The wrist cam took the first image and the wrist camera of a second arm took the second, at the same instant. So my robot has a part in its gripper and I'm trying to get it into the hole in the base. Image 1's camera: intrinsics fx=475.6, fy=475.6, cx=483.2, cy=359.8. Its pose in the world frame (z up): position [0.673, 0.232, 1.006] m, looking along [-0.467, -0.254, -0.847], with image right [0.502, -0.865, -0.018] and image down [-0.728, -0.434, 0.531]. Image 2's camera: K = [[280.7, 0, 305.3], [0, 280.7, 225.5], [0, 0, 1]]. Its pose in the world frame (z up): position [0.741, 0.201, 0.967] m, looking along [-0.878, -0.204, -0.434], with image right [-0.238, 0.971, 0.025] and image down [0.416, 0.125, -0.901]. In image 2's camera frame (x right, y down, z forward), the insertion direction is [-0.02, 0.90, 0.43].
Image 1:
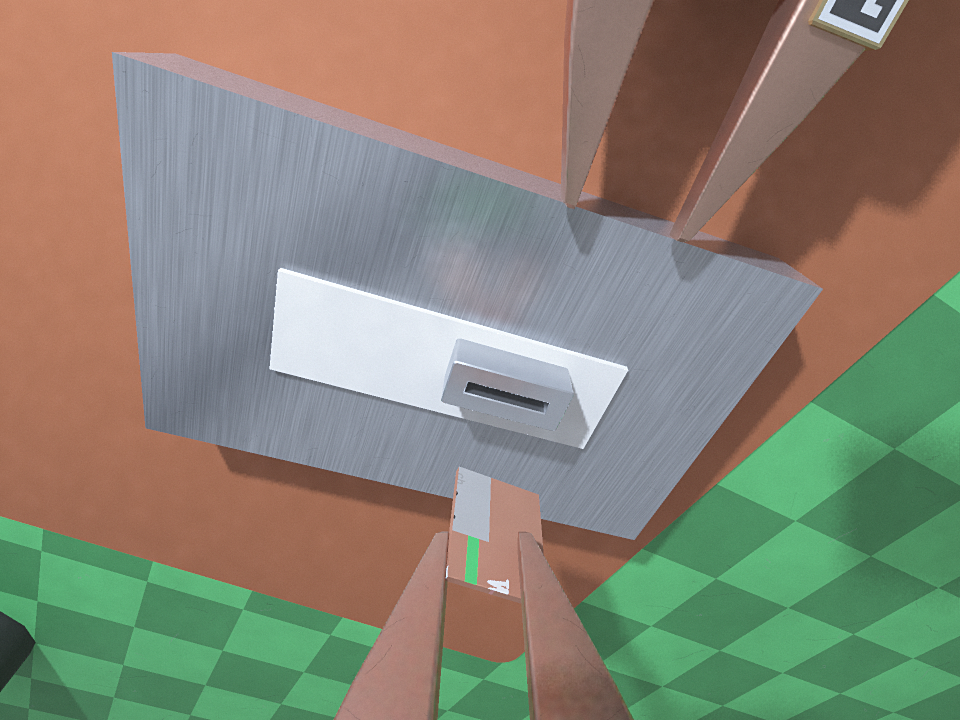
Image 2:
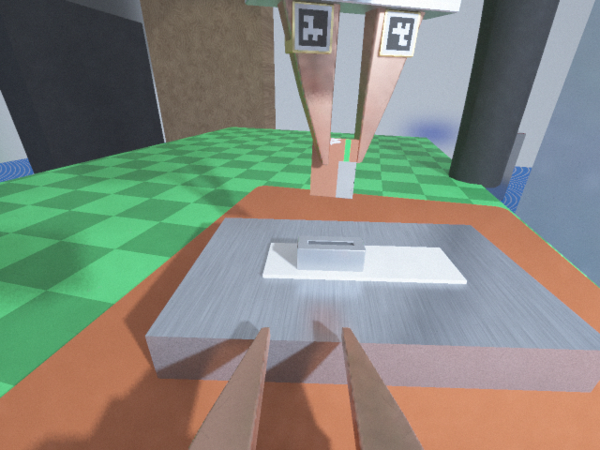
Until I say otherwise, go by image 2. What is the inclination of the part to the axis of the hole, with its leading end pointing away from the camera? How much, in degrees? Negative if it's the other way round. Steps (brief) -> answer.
If it were straight, the part would be seen about 70° from end-on
It's seen about 71° from end-on
Its rear end leans 71 - 70 = 1° farther from the camera, so its leading end points closer to the camera
Answer: -1
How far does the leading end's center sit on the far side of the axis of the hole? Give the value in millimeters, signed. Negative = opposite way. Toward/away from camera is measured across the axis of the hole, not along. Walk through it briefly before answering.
Image 2: leading end at [331, 196], hole at [330, 242]
Image 1: leading end at [498, 482], hole at [507, 398]
Let g be the gap along the axis, d the offset away from image 2's camera, and s the offset to the right in image 2
s ≈ -1.7 mm
In image 2 it looks 26.2 mm out along the axis: 0.88 g + 0.48 d = 26.2
In image 1 it looks -3.4 mm across the axis (right is positive): -0.44 d - 0.9 s = -3.4
Solving: g = 23.7 mm, d = 11.2 mm
Answer: 11.2
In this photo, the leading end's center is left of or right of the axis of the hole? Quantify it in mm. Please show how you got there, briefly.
Leading end at [331, 196], hole at [330, 242]
Gap along the axis ≈ 23.8 mm
Pushed straight in, it lands at [328, 233]
Its miss has a component of 2.9 px left
Scale that way ≈ 1.7 px/mm
Offset = 2.9 / 1.7 = 1.7 mm
Answer: left, 1.7 mm
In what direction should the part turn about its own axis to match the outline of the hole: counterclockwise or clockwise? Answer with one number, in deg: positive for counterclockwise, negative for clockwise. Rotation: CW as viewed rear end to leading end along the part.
7
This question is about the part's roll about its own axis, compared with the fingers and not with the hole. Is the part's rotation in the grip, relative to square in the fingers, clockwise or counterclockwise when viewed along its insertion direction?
Clockwise
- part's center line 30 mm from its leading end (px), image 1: [496, 585]
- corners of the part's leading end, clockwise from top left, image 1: [459, 465], [538, 494], [535, 498], [456, 470]
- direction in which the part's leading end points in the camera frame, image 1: [0.04, -0.53, 0.84]
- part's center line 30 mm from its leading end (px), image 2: [335, 142]
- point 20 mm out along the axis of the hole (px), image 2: [333, 210]
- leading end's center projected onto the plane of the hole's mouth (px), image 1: [497, 426]
